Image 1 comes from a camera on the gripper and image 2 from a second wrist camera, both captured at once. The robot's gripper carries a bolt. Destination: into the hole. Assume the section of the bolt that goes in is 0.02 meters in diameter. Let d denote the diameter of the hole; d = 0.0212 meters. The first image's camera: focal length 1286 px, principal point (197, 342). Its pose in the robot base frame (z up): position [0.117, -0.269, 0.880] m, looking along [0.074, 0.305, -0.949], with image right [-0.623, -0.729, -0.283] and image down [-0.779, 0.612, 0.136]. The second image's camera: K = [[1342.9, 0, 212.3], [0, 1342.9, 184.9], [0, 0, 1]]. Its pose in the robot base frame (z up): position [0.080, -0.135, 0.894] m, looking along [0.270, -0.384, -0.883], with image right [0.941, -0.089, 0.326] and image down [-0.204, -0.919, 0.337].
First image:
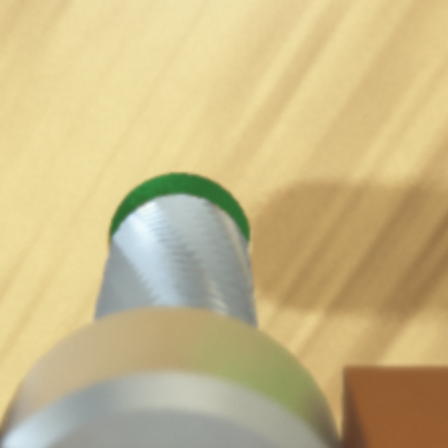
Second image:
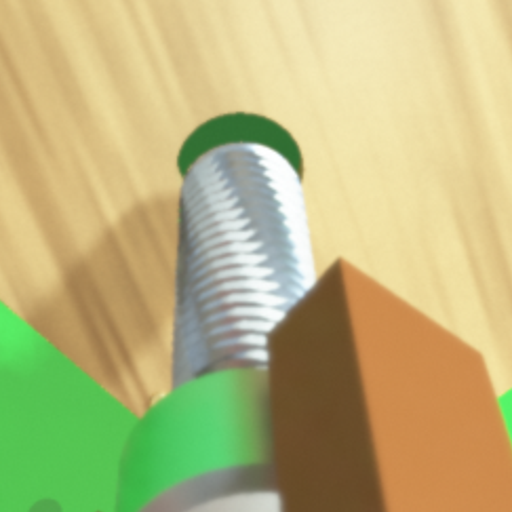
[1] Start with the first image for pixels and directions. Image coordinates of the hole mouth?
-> (179, 243)

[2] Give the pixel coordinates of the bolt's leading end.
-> (179, 261)

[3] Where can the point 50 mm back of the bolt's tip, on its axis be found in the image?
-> (172, 394)

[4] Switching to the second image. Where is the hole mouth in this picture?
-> (239, 170)

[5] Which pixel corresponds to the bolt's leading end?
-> (240, 195)

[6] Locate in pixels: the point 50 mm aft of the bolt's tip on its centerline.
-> (249, 383)

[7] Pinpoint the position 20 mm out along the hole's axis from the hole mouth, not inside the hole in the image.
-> (243, 230)

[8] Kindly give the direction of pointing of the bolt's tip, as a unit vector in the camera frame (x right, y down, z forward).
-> [-0.01, -0.46, 0.89]

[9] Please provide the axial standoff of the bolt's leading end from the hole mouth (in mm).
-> 9 mm

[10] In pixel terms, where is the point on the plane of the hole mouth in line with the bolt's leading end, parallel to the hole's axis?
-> (238, 169)

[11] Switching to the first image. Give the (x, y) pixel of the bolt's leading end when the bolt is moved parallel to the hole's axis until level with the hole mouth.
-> (179, 245)
